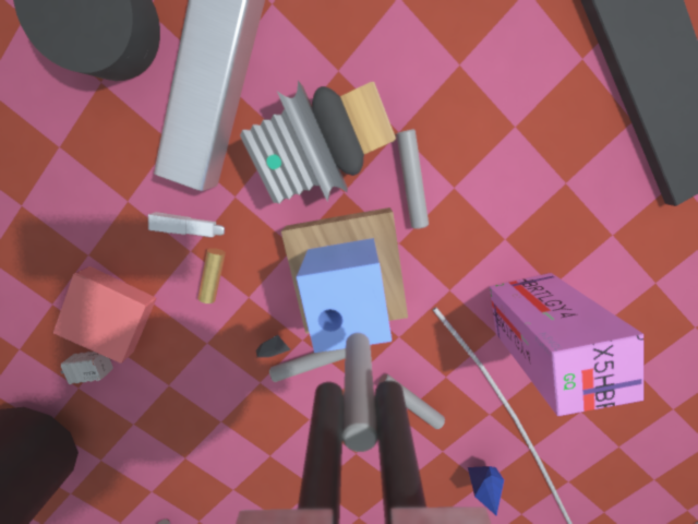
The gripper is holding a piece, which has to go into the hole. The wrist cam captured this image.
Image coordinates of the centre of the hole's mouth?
[330, 320]
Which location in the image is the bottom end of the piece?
[357, 342]
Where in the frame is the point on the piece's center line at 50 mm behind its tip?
[359, 427]
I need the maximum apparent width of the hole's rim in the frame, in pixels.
25 px
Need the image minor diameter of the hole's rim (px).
22 px
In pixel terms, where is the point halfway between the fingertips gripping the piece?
[359, 396]
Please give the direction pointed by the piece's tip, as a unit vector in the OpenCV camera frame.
[0.01, -0.31, 0.95]
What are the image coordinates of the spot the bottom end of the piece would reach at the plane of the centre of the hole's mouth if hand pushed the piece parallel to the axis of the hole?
[357, 321]
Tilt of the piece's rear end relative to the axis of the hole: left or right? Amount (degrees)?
0°
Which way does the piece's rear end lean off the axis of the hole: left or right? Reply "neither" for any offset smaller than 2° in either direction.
neither
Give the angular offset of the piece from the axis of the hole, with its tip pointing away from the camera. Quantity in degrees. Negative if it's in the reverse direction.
0
